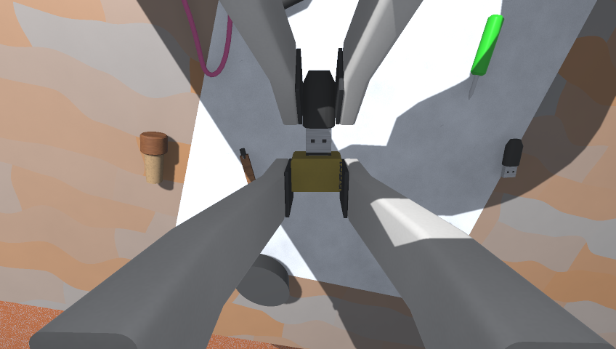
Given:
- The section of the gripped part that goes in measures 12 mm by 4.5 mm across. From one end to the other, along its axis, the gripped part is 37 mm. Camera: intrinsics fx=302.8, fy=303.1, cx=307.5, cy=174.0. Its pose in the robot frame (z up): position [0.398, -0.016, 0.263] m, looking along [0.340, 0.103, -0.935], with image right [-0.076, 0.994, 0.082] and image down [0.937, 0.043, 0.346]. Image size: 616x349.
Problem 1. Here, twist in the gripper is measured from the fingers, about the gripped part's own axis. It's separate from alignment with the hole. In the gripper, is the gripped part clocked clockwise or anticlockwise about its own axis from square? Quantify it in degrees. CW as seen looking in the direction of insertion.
0°
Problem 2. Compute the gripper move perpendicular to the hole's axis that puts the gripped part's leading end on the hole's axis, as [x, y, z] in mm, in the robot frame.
[0.0, 0.0, 0.0]
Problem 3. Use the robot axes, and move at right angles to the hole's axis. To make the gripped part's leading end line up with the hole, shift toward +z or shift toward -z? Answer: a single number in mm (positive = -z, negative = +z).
0.0
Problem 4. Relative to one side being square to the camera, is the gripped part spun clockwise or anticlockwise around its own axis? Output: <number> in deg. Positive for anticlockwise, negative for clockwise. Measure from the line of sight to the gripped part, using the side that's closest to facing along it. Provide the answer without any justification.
0
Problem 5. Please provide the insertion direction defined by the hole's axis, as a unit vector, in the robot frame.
[1.00, 0.08, 0.01]
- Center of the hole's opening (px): x=318, y=154
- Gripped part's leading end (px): x=318, y=151
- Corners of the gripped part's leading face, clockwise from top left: x=306, y=150, x=330, y=150, x=331, y=152, x=305, y=152
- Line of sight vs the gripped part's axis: 74°
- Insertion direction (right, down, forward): [0.00, 0.94, 0.34]
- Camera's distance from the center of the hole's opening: 14.7 cm
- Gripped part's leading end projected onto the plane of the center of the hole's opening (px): x=318, y=154
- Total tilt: 0°
